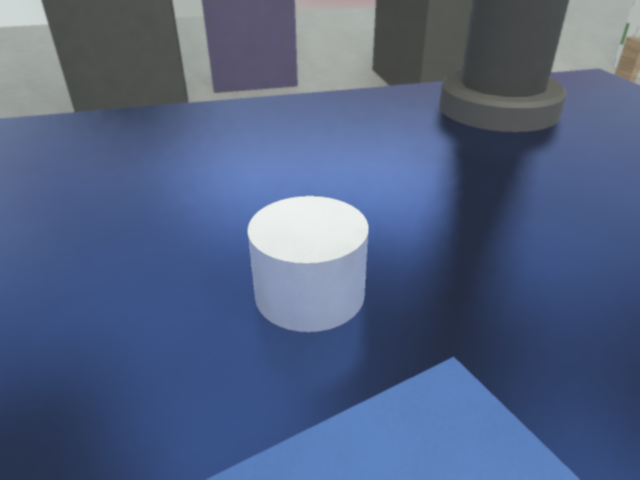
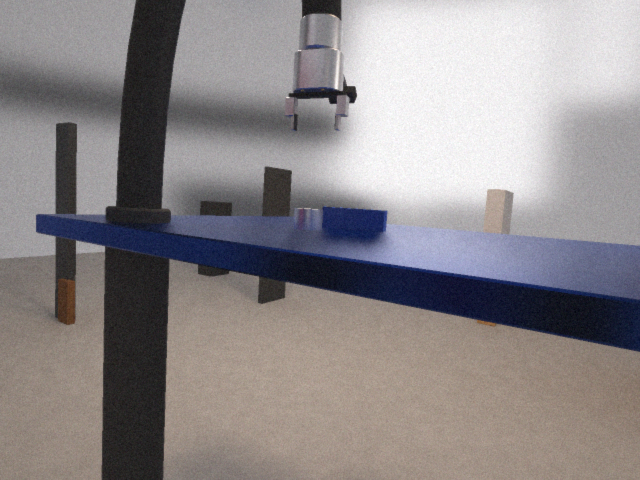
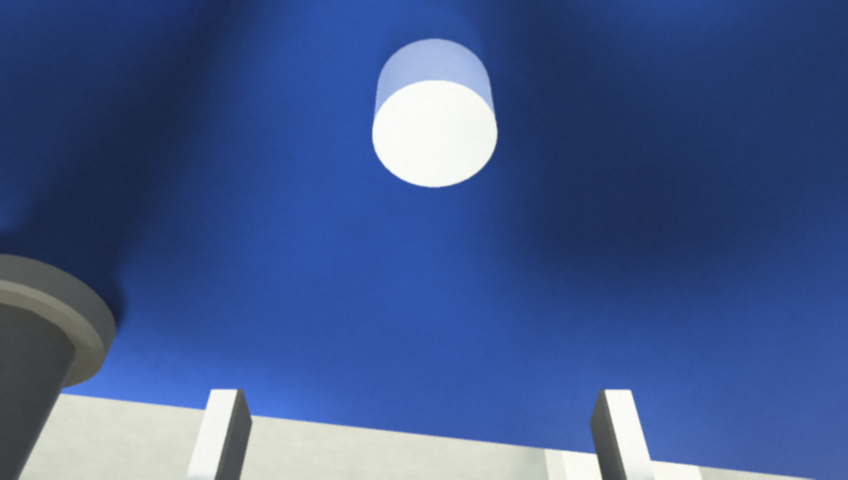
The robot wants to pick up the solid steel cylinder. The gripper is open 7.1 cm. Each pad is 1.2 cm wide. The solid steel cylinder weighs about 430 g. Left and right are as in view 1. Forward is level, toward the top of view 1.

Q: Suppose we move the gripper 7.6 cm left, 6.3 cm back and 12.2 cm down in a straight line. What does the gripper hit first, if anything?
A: Nothing
